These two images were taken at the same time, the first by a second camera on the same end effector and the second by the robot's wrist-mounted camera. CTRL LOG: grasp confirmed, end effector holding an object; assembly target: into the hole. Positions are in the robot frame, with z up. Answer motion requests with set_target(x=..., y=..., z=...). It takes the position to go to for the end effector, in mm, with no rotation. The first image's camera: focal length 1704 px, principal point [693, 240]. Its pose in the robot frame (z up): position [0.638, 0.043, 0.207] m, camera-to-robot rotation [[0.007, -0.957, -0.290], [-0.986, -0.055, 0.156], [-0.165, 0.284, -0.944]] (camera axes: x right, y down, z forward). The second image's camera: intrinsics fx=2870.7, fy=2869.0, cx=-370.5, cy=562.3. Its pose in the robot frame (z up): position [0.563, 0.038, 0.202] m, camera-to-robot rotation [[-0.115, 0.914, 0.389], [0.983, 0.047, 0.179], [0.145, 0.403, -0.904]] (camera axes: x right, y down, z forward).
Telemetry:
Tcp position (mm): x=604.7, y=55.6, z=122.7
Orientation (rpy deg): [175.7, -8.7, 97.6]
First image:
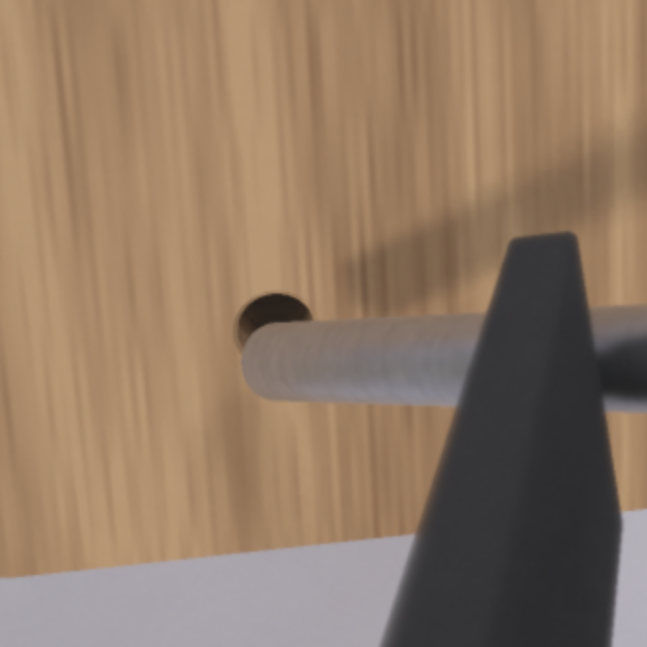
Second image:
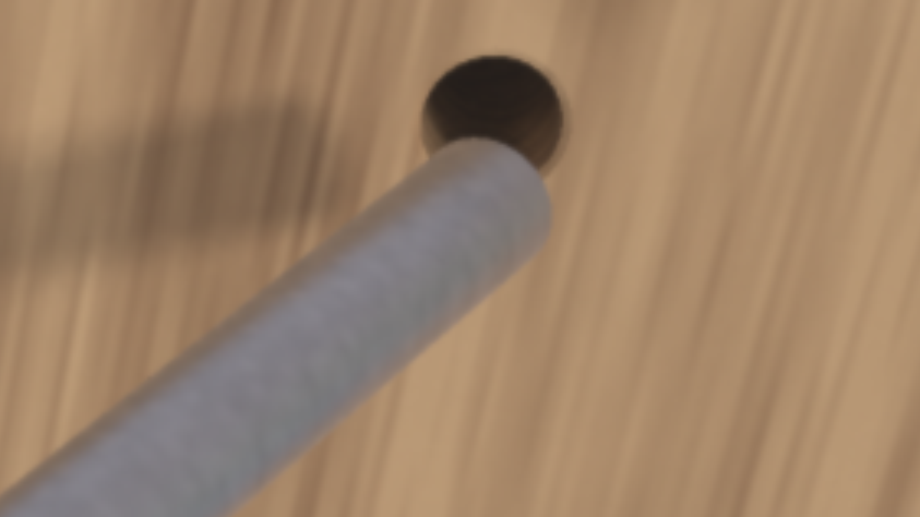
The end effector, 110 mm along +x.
set_target(x=714.7, y=55.6, z=122.7)
